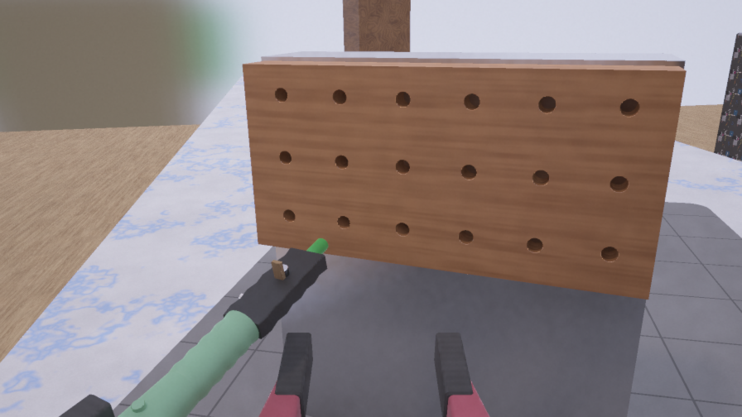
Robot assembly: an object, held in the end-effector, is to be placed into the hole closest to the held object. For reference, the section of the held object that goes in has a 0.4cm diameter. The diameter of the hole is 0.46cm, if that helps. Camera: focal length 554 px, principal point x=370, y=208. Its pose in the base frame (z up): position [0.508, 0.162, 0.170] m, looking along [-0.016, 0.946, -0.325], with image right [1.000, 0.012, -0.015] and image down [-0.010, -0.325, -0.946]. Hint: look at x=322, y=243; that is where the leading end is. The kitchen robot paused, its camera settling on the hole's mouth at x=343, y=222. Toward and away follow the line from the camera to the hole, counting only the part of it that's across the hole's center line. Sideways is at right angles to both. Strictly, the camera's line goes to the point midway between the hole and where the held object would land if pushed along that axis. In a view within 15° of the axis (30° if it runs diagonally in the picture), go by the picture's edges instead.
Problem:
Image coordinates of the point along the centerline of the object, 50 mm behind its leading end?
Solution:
x=210, y=359
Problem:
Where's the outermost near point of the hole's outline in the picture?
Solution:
x=348, y=218
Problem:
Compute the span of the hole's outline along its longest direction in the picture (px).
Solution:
14 px
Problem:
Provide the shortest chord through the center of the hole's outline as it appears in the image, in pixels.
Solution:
12 px
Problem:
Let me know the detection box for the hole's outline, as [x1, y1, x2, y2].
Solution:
[337, 216, 349, 228]
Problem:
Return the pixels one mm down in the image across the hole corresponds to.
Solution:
3.0
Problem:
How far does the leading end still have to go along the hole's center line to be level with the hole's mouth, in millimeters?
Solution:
24 mm
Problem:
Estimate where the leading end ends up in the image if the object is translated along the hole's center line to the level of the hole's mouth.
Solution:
x=352, y=218
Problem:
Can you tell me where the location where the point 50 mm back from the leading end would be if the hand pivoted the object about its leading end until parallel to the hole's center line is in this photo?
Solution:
x=223, y=327
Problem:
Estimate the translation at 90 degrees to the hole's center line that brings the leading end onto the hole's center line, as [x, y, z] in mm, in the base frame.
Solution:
[-3.2, 1.2, -2.0]
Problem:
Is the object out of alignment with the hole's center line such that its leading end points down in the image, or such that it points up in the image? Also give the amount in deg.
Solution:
up, 4°
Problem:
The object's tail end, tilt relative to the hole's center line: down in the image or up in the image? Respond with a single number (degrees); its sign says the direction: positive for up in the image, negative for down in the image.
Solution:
-4
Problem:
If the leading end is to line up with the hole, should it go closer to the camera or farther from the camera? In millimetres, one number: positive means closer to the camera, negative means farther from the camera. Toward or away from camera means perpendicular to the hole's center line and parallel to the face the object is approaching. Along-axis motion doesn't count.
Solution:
-4
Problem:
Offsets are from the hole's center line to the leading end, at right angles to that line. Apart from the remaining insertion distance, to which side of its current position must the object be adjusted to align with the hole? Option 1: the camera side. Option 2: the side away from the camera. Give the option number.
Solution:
2
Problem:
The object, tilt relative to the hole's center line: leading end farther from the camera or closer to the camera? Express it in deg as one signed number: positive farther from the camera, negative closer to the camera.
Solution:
-13
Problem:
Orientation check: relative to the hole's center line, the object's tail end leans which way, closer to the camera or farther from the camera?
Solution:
farther
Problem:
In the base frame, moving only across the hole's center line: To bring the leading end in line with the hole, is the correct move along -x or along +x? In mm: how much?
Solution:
-x, 3 mm
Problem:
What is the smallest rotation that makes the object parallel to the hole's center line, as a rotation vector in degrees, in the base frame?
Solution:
[-11, 4, 7]
